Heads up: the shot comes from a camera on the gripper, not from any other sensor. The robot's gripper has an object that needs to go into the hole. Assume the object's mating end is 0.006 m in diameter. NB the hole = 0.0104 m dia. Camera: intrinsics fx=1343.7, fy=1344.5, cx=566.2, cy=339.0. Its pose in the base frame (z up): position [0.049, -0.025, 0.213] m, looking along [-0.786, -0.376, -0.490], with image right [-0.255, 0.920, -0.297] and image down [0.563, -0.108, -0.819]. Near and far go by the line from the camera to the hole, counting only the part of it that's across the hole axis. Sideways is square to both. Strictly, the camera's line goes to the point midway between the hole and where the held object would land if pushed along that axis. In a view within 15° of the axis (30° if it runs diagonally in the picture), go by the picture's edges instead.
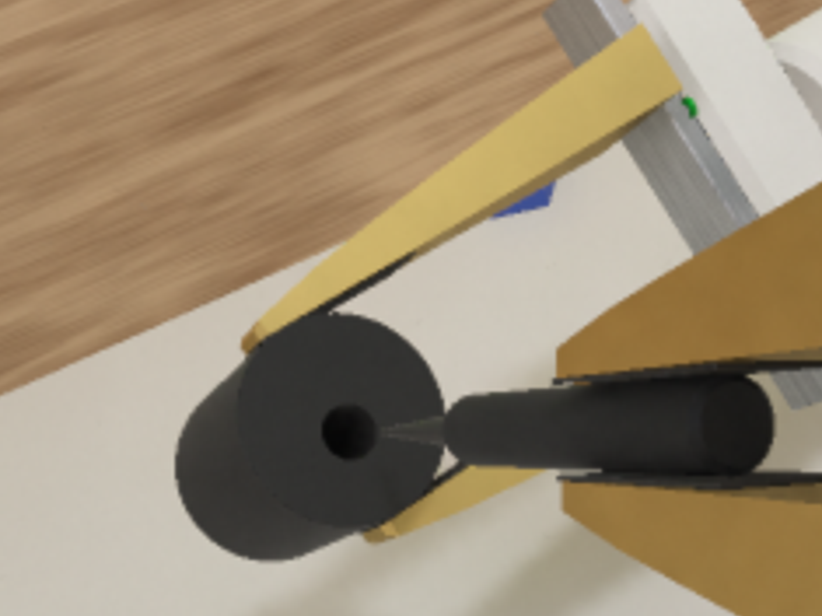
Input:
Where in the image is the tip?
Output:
(383, 432)
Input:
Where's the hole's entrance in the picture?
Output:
(349, 432)
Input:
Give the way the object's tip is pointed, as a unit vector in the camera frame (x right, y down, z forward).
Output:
[-0.44, 0.07, 0.90]
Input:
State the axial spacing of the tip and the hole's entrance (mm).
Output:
9 mm
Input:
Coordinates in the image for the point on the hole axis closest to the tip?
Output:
(367, 420)
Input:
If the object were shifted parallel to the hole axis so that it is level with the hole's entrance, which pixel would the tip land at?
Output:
(365, 443)
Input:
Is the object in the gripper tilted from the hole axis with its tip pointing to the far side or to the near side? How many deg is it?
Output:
far side, 8.4°
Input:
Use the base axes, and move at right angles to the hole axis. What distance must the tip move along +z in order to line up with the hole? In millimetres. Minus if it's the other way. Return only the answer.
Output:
3
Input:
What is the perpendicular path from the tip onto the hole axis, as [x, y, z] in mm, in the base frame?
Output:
[0.1, -1.9, 2.9]
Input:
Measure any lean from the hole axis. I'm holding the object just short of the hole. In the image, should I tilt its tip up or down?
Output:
Down
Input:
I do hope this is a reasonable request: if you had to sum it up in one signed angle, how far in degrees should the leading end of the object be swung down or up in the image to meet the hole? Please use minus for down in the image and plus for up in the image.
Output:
-8.7°
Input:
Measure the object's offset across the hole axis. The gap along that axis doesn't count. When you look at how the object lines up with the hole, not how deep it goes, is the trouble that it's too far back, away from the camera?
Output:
Yes
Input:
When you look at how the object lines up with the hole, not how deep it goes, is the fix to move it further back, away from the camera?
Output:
No
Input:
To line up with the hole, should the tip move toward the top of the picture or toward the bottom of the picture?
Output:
up
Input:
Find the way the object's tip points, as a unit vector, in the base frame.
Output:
[-0.55, -0.75, -0.37]
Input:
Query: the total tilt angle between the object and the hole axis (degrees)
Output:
12.1°
